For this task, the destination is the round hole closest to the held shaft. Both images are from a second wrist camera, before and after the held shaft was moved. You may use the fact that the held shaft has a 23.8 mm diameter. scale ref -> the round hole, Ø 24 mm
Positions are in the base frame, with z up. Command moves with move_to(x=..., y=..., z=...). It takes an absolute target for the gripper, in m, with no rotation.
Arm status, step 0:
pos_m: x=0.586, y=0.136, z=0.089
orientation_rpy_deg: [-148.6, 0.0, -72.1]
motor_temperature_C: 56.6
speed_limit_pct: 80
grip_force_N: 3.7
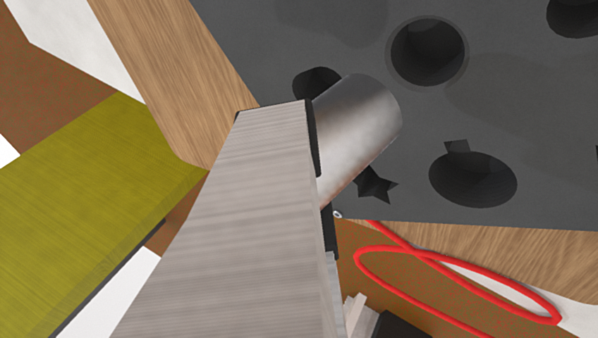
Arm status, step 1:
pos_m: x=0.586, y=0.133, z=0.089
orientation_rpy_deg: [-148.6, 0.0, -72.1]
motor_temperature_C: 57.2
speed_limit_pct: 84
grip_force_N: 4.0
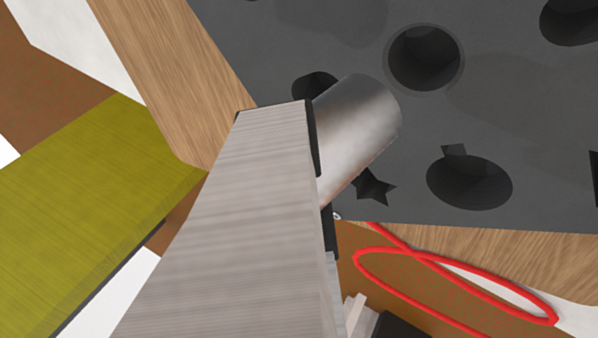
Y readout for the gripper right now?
0.133 m

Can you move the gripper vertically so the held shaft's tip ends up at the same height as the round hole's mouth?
move_to(x=0.586, y=0.133, z=0.059)
